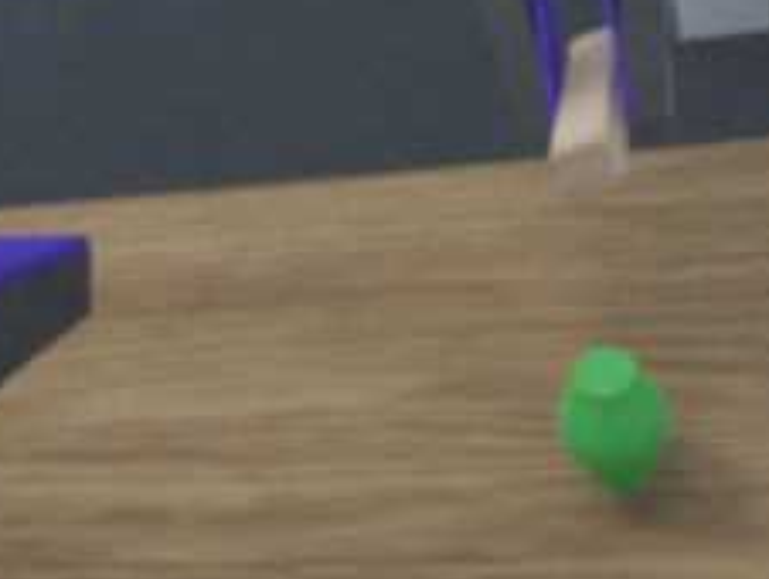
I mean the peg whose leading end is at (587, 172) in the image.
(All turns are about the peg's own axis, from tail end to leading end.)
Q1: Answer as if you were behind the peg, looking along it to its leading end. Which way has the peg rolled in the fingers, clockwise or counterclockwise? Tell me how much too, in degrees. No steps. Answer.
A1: Clockwise, 12°
